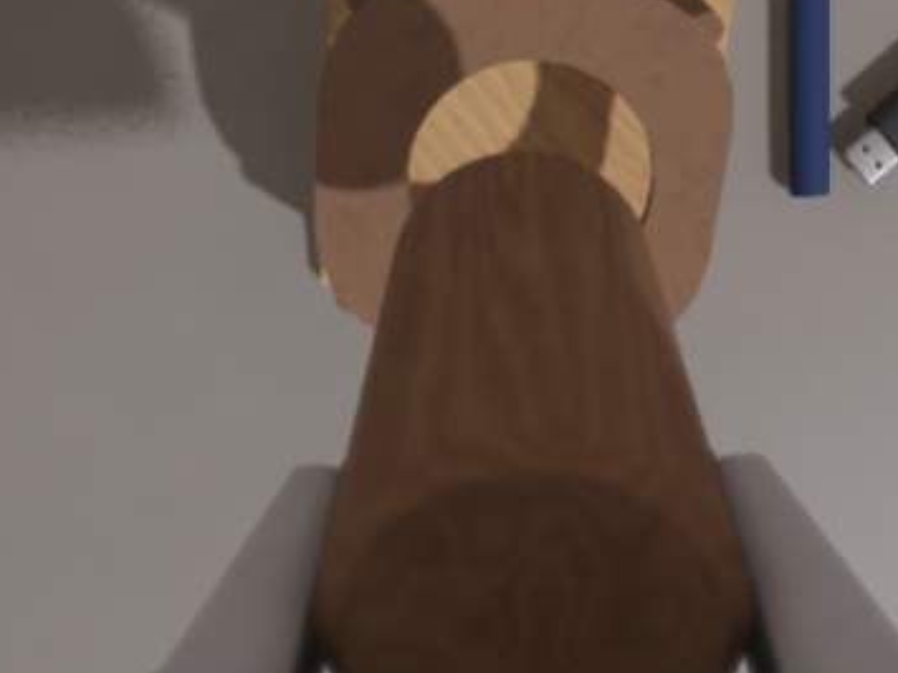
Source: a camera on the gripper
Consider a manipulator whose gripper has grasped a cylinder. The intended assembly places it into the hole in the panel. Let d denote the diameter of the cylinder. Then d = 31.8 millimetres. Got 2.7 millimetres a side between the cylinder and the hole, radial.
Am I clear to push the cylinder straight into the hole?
Yes. It's lined up and straight, so guide it straight in.
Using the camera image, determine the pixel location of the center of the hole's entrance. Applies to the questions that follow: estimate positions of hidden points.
(530, 185)
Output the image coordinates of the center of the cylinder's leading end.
(521, 271)
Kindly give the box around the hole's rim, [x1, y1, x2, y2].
[407, 60, 654, 299]
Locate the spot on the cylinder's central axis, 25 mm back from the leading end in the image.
(523, 356)
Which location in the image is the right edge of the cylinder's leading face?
(633, 266)
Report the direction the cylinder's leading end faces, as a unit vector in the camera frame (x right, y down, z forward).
[0.03, -0.45, 0.89]
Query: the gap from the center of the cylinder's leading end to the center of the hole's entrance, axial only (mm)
35.0
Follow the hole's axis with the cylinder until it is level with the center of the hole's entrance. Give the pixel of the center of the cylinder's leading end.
(519, 186)
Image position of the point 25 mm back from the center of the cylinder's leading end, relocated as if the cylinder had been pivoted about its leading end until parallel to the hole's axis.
(523, 356)
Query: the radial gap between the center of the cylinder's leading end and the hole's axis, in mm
1.6
